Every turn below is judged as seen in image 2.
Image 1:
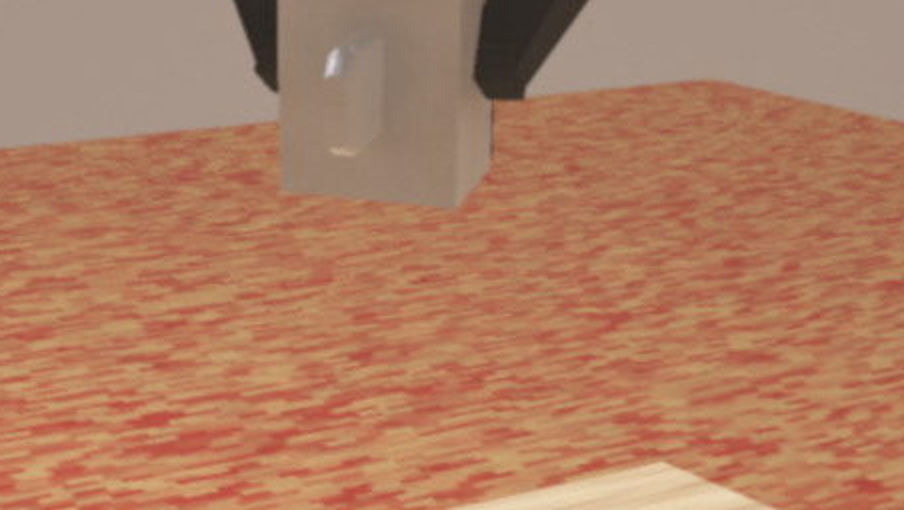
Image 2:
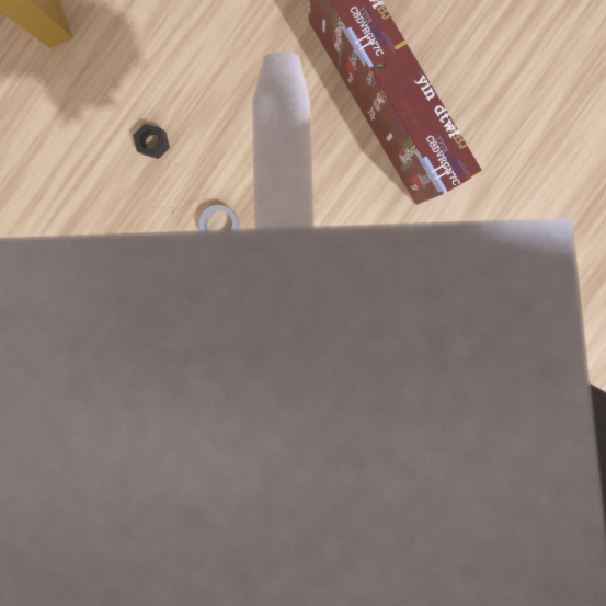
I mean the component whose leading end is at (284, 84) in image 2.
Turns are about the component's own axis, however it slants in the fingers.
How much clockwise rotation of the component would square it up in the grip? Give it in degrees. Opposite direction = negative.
3

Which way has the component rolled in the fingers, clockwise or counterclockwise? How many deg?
Counterclockwise, 3°
